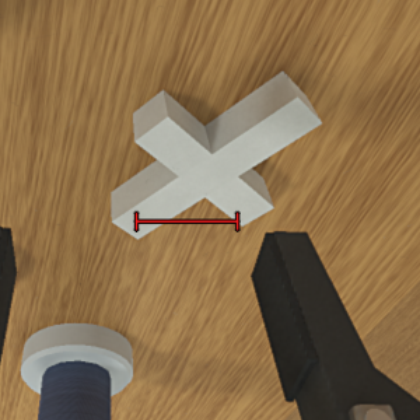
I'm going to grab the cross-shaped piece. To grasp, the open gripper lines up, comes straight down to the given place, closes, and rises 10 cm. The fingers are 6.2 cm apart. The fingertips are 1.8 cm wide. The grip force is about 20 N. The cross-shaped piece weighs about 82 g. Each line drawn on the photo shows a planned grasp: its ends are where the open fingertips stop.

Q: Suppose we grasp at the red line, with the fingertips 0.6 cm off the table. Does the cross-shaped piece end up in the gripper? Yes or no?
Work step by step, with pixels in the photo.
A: Open fingertips: (136, 221) and (237, 221)
Way in: a finger hits the cross-shaped piece at (137, 234).
Answer: No
